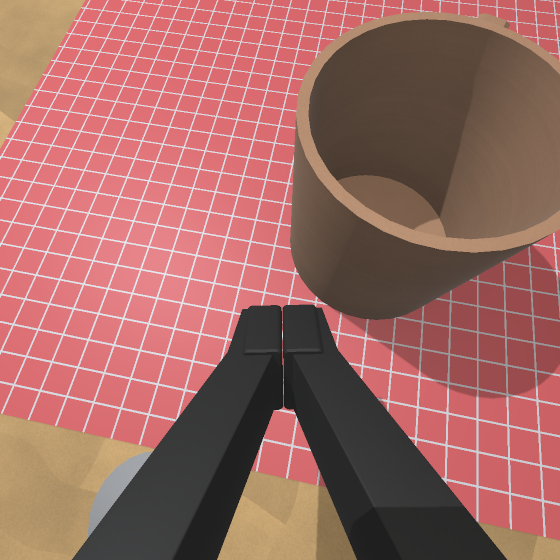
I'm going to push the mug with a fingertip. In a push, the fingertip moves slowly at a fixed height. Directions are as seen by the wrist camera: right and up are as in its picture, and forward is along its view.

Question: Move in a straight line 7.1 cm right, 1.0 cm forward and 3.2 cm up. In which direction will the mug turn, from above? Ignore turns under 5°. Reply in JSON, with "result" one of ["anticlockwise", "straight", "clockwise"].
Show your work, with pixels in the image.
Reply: The push goes from [282, 334] to [490, 236].
In the image, it goes mostly right.
The center of mass is at [395, 196]. Projected to the push's height, it's at [414, 165].
The push's line passes below the center of mass.
Pushing right, below the center of mass, turns it counterclockwise.
Answer: {"result": "anticlockwise"}

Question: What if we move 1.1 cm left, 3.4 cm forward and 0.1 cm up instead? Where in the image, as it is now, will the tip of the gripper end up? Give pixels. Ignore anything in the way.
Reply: [255, 317]

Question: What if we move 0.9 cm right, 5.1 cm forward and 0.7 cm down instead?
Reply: [301, 330]

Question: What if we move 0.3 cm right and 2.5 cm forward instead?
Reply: [288, 323]

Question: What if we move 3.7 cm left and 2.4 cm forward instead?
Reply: [186, 323]
